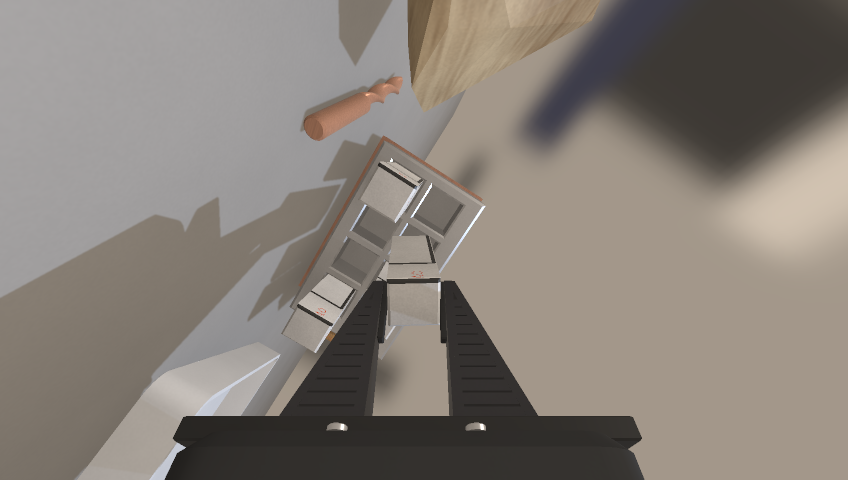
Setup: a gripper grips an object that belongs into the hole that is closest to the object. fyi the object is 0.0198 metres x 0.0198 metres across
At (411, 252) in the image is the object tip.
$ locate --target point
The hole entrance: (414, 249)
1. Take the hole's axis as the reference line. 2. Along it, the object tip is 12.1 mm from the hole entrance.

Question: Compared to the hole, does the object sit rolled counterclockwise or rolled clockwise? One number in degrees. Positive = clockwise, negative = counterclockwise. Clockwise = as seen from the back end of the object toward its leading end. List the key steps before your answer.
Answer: Across its leading end, its midline runs from (395, 252) to (427, 252)
Matched to the hole, that would run from (397, 244) to (424, 260)
So it's rolled about 32° counterclockwise
=> -32
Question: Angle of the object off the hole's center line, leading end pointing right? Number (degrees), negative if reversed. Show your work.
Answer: Leading end at (411, 252)
50 mm back along its center line: (413, 290)
If it were straight, that would be at (400, 285)
The difference has a component of 13.6 px right
At about 2.47 px/mm, that's 13.6 / 2.47 = 5.5 mm
Its back end leans asin(5.5 / 50) = 6° that way, so its leading end points left
=> -6
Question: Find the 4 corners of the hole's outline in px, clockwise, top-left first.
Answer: (408, 224), (438, 243), (419, 272), (389, 254)
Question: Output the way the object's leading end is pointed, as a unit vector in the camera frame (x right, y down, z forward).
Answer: [-0.06, -0.27, 0.96]
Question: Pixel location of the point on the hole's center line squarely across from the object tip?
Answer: (412, 254)
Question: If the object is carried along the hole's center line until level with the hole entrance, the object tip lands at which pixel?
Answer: (412, 247)
